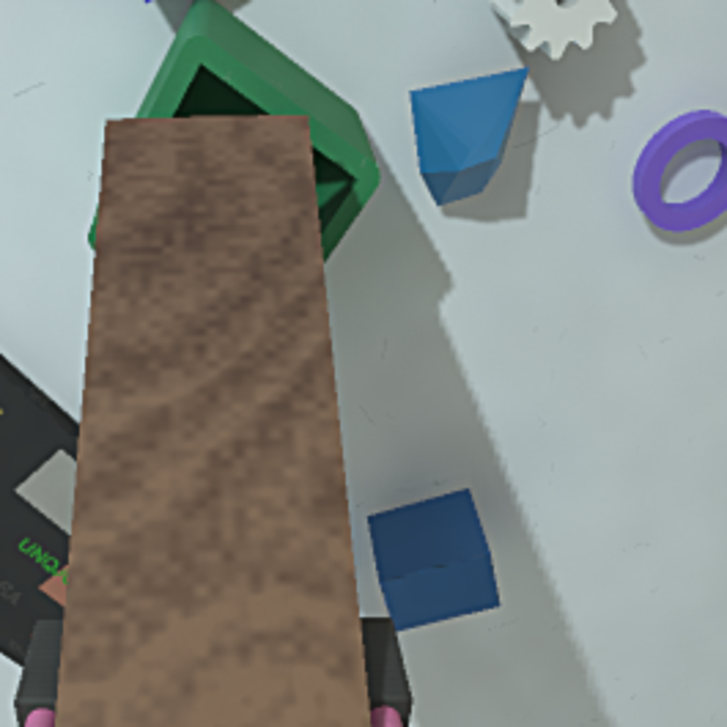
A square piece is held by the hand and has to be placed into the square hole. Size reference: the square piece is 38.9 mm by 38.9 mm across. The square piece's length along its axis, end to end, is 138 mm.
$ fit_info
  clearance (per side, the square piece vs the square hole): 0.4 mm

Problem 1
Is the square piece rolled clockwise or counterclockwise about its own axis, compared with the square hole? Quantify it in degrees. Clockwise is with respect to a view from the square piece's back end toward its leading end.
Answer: 33° counterclockwise

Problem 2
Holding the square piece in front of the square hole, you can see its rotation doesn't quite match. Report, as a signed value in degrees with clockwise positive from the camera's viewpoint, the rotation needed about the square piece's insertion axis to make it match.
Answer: +33 degrees

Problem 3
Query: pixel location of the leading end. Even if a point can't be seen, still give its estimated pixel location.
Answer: (209, 206)

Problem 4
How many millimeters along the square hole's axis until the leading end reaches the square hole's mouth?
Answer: 7 mm

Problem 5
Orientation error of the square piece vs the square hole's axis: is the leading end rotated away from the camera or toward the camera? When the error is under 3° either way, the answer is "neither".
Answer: toward

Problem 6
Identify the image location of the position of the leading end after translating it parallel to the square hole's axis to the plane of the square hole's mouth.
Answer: (210, 195)

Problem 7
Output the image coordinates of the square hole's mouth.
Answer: (230, 209)

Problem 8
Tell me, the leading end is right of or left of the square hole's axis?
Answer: left

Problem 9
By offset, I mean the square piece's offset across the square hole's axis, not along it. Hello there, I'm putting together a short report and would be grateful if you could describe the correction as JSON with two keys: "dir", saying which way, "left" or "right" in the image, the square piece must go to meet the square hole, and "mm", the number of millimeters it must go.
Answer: {"dir": "right", "mm": 5}

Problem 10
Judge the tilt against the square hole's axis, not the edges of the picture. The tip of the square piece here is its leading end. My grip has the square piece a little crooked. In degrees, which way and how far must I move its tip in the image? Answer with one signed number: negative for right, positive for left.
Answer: -2°

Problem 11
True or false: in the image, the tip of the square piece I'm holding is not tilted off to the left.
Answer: False

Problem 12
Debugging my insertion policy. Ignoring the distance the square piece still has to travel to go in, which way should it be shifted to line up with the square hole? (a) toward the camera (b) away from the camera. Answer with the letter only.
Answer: b

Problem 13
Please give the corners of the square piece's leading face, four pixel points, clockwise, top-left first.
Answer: (111, 121), (302, 117), (292, 279), (131, 282)

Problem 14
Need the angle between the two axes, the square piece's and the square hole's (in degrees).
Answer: 17
